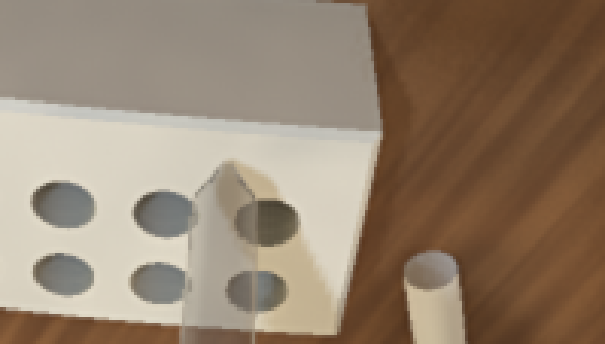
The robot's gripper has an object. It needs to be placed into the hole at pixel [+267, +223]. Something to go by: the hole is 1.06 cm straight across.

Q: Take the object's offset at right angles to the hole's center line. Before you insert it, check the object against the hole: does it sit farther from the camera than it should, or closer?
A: Closer
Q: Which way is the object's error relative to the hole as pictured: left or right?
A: Left
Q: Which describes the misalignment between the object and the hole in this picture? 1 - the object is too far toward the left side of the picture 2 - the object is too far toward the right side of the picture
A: 1
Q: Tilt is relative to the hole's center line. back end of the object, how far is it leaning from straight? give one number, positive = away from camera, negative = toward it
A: -2°
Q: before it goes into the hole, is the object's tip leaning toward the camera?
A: no
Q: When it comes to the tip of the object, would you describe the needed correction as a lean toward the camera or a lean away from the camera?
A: Toward
